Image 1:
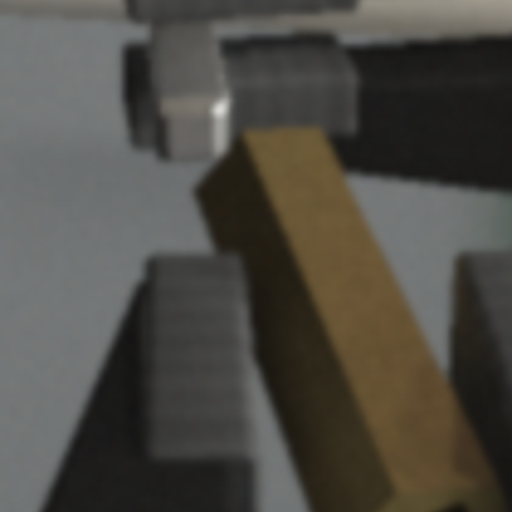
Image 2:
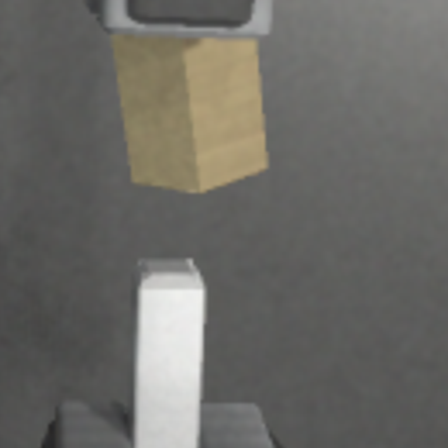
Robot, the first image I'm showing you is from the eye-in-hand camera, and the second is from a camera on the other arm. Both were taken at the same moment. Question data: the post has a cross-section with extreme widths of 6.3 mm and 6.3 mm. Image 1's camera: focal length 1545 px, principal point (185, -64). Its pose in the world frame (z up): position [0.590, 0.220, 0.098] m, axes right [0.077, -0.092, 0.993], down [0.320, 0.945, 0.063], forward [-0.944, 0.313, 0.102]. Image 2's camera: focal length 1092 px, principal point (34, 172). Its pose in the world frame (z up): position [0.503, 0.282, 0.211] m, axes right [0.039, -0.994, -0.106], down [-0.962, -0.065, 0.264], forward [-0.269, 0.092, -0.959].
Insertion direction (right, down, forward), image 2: [-0.01, 0.97, 0.24]
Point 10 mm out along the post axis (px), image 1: (198, 194)
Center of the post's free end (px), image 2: (168, 266)

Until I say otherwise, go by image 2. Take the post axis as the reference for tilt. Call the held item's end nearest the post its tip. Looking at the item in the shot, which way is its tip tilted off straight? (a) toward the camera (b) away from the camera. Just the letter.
b
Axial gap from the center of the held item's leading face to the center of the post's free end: 12 mm

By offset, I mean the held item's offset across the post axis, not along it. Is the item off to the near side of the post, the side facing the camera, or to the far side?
near

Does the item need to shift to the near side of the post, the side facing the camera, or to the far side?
far
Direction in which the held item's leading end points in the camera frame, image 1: [-0.23, -0.50, 0.84]
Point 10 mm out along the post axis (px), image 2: (172, 164)
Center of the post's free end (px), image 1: (192, 135)
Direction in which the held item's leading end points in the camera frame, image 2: [0.17, 0.90, 0.41]
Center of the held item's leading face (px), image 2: (198, 162)
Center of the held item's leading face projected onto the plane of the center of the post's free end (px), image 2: (193, 287)
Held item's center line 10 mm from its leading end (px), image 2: (186, 54)

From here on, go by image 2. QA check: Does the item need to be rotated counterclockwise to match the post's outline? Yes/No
No

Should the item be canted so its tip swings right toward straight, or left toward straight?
Left

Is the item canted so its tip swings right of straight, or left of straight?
Right
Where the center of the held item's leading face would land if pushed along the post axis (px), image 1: (255, 117)
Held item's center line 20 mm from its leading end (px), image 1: (347, 366)
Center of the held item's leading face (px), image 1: (268, 184)

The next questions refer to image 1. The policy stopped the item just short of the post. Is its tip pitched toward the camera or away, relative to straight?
Its tip is pitched toward the camera.

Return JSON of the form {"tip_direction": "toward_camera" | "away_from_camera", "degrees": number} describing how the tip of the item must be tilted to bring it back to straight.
{"tip_direction": "away_from_camera", "degrees": 11}
